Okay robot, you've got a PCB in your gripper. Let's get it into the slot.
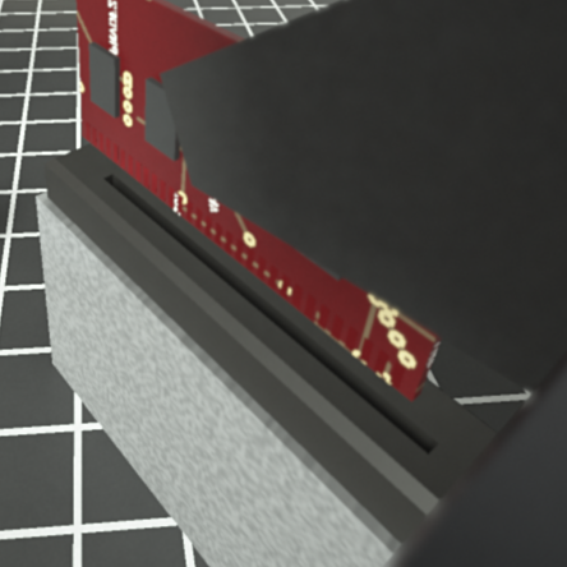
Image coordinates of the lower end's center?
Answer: [212, 236]

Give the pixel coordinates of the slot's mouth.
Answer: [234, 282]

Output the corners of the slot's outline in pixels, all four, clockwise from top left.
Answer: [105, 180], [114, 175], [434, 439], [423, 450]

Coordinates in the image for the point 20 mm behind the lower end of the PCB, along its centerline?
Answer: [223, 117]

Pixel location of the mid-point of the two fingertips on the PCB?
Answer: [213, 111]

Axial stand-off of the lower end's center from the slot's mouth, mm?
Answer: 9.0 mm

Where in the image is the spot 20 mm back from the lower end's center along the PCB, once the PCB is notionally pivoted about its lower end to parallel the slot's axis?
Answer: [222, 117]

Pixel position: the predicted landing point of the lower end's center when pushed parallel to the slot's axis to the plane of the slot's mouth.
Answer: [208, 281]

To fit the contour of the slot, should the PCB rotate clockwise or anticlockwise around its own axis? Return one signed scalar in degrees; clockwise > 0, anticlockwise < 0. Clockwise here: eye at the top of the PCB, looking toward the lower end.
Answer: 0
